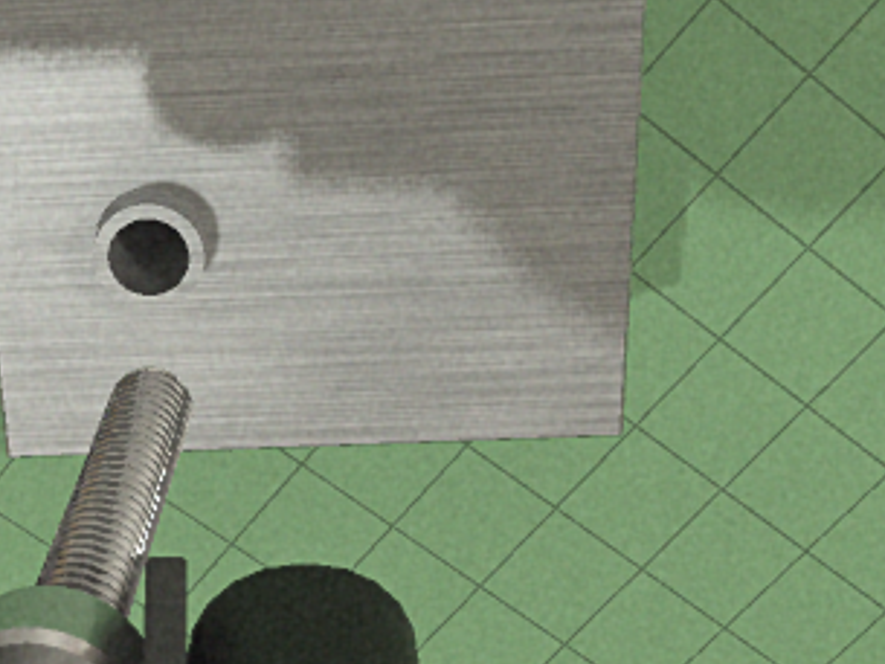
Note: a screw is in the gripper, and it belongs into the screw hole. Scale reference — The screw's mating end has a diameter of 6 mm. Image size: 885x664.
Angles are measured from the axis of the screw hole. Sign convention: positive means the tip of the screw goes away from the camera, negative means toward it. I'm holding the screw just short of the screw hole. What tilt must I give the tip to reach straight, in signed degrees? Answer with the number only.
3

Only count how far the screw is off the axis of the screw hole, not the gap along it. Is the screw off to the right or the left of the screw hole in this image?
The right

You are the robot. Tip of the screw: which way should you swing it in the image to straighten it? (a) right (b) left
b

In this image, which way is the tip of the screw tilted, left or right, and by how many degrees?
Right, 6 degrees

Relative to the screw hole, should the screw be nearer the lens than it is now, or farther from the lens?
Farther
